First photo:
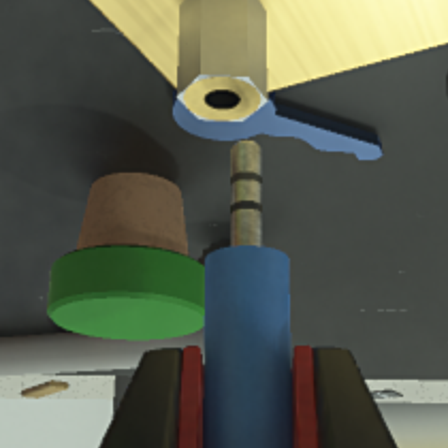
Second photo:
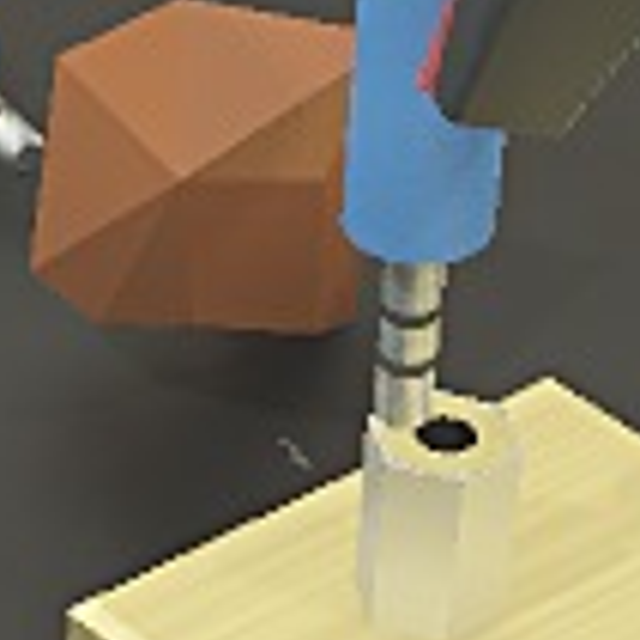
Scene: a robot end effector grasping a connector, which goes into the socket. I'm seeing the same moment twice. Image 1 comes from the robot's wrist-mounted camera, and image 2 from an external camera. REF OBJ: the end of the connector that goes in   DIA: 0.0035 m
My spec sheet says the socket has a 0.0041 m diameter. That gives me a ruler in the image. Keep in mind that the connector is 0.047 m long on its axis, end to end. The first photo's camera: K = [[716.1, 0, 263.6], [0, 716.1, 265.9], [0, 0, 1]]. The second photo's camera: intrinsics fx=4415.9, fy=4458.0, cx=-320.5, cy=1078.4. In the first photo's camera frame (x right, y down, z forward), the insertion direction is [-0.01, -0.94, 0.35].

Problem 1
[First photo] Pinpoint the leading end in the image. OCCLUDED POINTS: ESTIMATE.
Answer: (246, 145)
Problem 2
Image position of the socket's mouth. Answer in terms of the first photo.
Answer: (222, 99)
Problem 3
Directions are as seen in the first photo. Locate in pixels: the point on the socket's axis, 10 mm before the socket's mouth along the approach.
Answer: (221, 180)
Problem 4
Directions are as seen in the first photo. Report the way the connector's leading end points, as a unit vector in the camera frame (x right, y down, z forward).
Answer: [-0.01, -0.94, 0.34]
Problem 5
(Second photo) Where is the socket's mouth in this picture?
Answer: (445, 435)
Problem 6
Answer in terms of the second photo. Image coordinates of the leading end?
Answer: (401, 419)
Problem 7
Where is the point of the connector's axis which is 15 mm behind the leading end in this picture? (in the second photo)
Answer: (419, 207)
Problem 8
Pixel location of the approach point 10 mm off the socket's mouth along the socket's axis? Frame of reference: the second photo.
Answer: (460, 298)
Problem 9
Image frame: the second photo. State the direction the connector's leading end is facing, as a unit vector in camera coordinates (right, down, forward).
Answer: [0.04, 0.73, 0.68]
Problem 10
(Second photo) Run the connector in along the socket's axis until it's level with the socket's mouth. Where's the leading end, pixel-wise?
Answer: (396, 466)
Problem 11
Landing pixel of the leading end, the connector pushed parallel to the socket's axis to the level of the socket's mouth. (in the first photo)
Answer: (246, 118)
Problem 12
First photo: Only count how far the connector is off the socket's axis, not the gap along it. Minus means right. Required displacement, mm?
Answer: 3 mm
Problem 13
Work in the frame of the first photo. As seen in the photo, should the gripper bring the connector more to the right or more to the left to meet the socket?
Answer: It should bring it more to the left.
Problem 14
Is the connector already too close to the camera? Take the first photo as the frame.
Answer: No
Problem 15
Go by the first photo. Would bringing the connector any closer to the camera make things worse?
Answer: No
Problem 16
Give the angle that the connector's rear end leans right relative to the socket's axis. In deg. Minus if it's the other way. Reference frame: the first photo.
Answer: 0
